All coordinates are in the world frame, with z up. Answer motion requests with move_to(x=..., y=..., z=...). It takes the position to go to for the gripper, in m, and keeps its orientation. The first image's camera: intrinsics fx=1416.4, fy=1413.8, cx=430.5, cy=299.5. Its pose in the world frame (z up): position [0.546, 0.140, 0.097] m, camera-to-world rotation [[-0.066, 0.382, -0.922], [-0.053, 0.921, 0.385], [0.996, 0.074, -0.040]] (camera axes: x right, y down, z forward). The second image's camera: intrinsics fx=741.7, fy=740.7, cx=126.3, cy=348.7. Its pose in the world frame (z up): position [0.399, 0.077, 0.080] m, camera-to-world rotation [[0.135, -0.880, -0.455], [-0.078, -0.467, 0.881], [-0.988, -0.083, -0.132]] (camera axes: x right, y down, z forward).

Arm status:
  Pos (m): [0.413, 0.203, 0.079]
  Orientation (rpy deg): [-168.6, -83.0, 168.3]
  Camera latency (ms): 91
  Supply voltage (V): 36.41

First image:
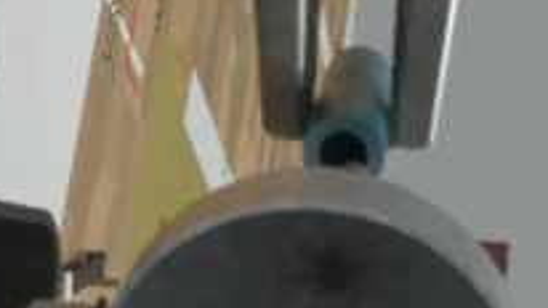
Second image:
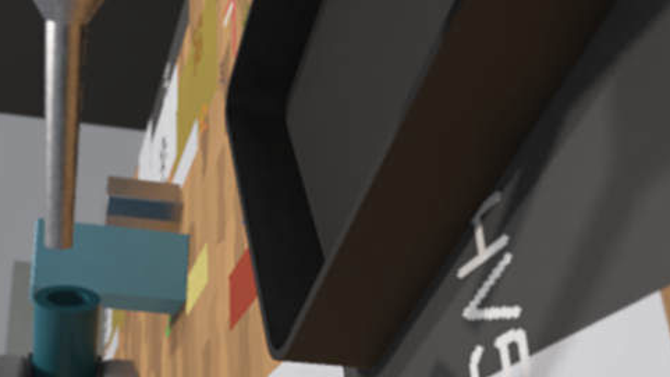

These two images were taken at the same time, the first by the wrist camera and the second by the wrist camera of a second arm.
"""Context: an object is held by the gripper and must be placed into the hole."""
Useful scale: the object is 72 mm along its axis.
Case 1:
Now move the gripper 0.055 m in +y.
move_to(x=0.413, y=0.258, z=0.079)
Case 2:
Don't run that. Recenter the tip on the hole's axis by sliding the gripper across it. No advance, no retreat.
move_to(x=0.413, y=0.203, z=0.077)
